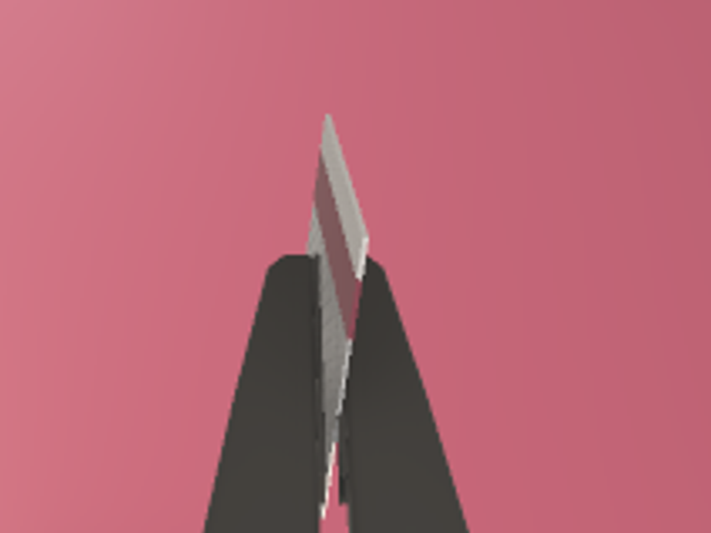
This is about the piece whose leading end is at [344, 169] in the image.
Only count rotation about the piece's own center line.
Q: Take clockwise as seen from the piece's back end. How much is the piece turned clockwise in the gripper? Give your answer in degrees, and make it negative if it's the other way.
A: +6
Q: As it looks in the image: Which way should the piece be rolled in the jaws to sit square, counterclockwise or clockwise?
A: Clockwise
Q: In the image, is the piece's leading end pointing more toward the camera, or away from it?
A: Toward
